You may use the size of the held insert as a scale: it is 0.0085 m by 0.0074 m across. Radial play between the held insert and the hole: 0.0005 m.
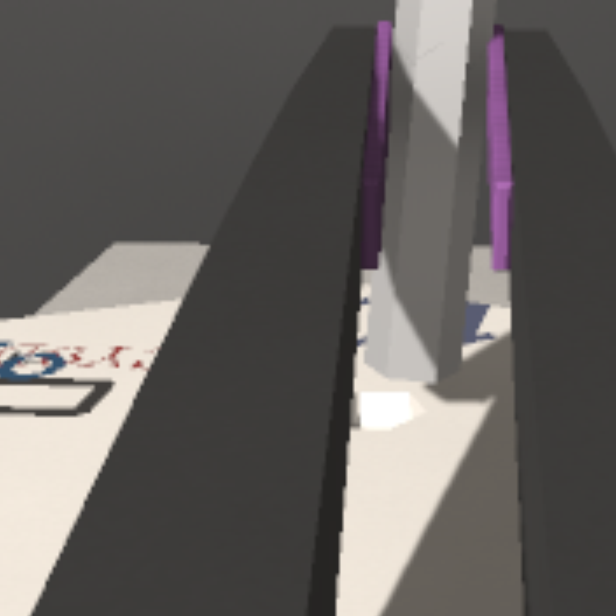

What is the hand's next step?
Swing the held insert's tail end 8.4° left, pivoting on its tip. Roll it 10.4° clockwise, as seen from its tail end. Move the held insert 3.6 mm left and 3.4 mm away from the camera. Then guide it straight in.
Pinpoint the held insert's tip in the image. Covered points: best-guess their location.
(412, 366)
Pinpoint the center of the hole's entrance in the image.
(373, 409)
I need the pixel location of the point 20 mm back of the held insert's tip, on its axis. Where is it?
(433, 143)
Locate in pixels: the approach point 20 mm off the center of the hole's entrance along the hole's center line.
(361, 193)
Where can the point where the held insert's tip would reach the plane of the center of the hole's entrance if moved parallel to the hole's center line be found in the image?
(415, 421)
